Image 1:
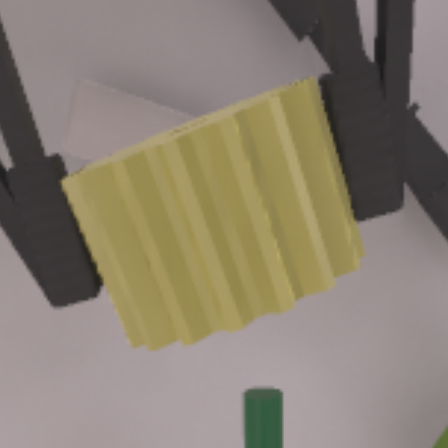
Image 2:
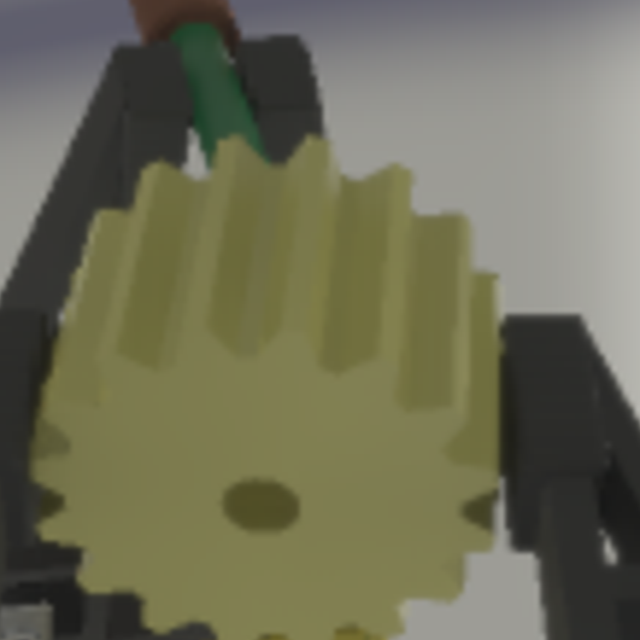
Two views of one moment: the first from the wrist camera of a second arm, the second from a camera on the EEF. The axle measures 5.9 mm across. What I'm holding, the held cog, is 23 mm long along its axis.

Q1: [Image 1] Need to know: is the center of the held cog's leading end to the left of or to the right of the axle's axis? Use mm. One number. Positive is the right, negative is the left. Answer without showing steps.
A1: -2

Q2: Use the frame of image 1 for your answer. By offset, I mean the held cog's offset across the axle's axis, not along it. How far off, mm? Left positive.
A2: 2 mm

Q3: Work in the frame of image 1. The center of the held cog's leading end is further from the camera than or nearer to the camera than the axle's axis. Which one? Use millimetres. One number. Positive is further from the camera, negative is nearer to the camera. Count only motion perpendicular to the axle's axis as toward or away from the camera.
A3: +5

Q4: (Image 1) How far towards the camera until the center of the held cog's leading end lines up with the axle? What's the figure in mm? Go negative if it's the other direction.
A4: +5

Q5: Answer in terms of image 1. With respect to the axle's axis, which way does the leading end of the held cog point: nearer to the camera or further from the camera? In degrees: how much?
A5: 0°

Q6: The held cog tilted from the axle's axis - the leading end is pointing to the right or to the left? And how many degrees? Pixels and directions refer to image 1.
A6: 19° right

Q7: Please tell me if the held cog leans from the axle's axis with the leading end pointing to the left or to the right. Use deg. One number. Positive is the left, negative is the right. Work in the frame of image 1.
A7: -19
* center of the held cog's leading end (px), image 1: (245, 297)
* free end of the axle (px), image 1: (262, 393)
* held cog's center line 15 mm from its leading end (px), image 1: (207, 190)
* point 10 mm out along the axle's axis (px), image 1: (261, 323)
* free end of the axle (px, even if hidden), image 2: (274, 265)
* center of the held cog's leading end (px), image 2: (287, 311)
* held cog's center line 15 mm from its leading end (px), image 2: (271, 433)
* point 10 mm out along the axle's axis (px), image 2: (300, 336)
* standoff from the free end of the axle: 13 mm
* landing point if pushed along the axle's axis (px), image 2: (254, 221)
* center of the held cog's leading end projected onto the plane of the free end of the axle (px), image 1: (247, 382)

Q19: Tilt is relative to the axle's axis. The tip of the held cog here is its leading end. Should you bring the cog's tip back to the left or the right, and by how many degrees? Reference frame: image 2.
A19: The left, 18°
